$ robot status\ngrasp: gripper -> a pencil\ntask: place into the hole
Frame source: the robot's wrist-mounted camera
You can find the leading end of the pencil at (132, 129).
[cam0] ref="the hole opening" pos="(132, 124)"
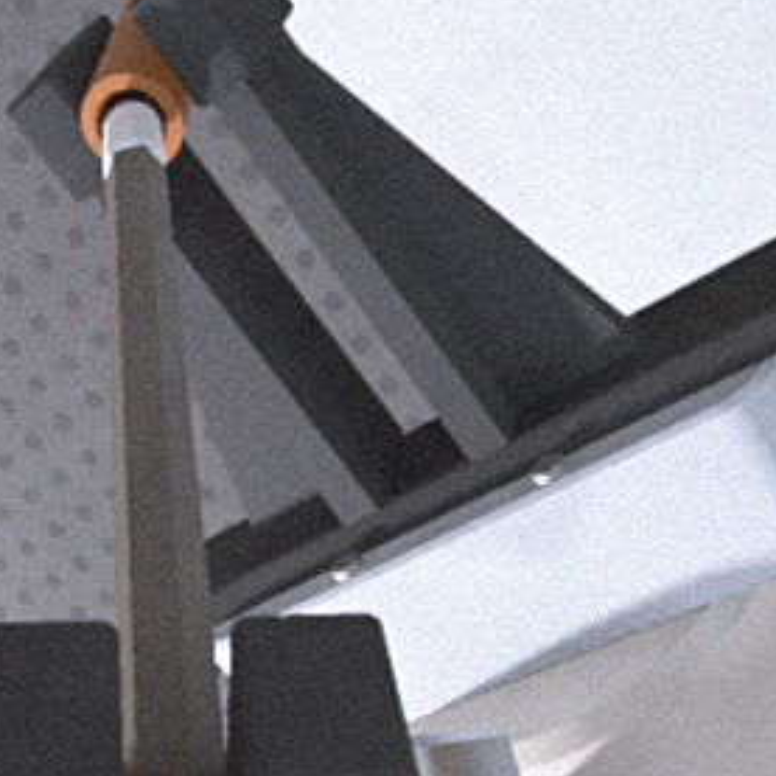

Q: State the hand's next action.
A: Swing the pencil's rear end 8° left and 13° farther from the camera, pivoting on its leading end. Then push it straight in.
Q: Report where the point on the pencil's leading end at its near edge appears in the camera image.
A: (139, 108)
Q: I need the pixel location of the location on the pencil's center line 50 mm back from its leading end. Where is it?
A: (143, 308)
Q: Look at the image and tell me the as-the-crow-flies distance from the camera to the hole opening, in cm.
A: 20.5 cm
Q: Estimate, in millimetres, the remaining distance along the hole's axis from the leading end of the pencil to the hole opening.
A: 1.1 mm
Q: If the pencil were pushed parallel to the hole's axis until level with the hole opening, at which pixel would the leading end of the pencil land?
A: (134, 124)
